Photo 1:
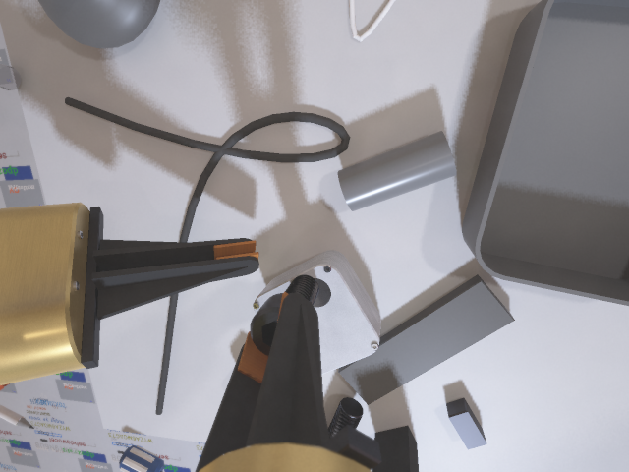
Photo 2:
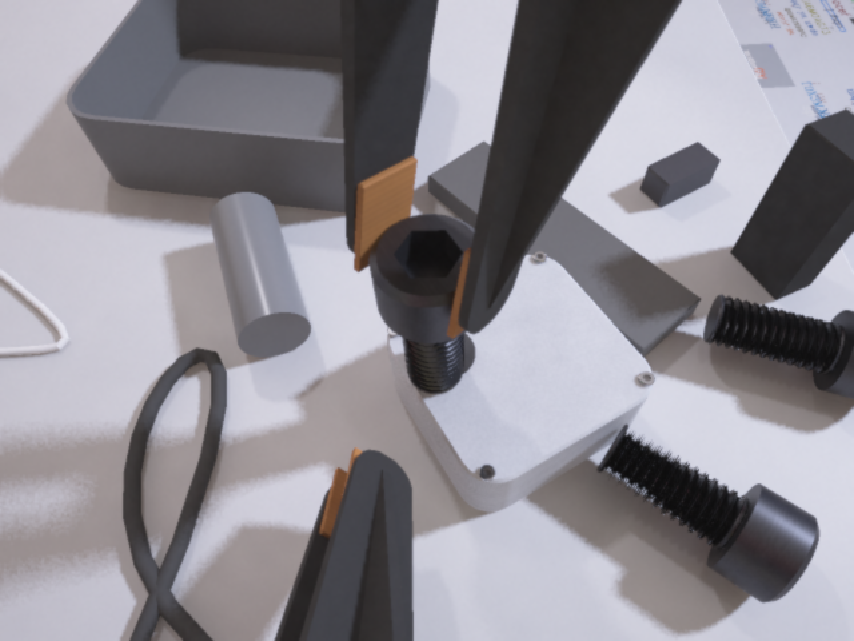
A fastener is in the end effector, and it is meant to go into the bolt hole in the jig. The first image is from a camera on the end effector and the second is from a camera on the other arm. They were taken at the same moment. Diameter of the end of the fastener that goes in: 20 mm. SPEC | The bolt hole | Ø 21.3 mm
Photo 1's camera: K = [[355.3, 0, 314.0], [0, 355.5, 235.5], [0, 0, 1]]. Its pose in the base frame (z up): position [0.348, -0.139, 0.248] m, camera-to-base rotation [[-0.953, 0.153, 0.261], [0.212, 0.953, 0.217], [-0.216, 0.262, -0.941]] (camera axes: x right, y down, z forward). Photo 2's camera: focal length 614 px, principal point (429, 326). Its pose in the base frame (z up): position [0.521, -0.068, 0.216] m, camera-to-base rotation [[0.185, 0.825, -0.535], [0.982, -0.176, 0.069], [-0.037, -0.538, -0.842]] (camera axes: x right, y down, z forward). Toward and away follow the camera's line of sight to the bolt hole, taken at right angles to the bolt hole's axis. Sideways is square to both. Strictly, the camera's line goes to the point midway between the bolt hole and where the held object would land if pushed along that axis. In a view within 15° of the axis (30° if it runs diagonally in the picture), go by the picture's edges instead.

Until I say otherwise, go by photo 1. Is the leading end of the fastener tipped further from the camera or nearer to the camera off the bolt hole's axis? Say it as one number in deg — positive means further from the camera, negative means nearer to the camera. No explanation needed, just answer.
0

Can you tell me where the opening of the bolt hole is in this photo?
(315, 292)

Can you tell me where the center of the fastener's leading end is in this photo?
(305, 287)

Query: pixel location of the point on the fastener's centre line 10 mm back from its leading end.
(301, 293)

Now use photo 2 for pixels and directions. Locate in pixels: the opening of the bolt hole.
(445, 352)

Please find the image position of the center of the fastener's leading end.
(435, 369)

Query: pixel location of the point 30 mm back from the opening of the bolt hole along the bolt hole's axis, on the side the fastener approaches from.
(443, 302)

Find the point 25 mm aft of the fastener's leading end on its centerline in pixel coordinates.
(433, 330)

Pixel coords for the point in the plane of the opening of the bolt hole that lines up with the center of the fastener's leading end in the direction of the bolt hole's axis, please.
(435, 369)

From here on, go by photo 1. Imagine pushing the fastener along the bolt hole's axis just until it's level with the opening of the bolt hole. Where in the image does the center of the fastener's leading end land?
(305, 287)

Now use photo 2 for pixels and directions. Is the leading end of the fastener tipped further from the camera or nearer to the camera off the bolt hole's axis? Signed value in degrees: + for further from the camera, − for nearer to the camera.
0

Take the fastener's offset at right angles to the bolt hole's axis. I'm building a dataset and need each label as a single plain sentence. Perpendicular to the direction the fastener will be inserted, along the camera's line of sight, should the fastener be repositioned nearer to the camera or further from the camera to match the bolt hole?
It should be repositioned further from the camera.

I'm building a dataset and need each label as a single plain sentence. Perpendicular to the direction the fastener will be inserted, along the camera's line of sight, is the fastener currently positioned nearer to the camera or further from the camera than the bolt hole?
It is positioned nearer to the camera.
